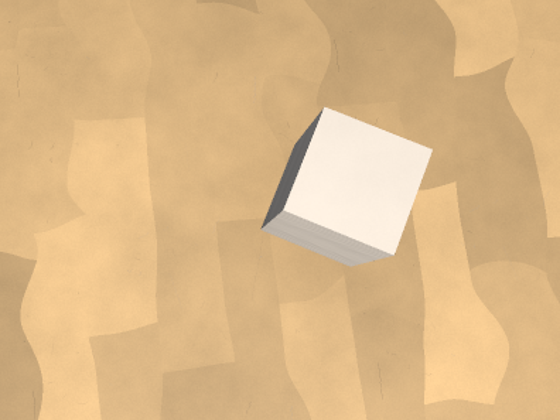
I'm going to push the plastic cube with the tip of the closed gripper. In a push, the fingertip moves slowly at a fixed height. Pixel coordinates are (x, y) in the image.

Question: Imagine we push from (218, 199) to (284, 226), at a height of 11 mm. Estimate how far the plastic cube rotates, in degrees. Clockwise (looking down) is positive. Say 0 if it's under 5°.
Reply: -15
